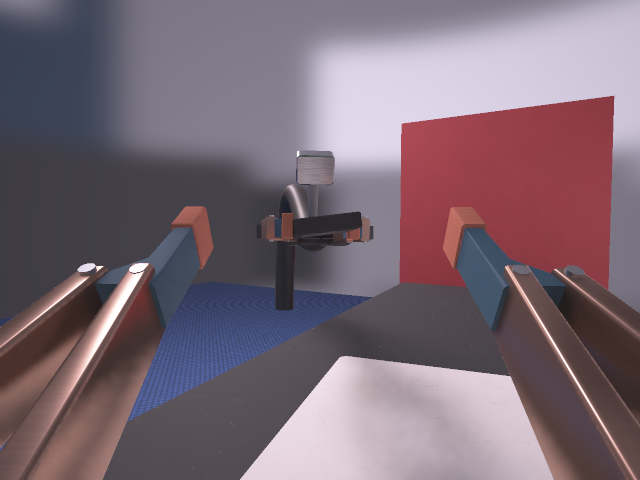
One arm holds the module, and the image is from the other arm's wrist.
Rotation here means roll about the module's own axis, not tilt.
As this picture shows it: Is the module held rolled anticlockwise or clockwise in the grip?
Anticlockwise

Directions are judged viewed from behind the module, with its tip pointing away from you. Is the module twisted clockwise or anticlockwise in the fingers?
Clockwise

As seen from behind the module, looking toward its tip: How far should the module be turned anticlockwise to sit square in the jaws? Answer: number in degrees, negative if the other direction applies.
8
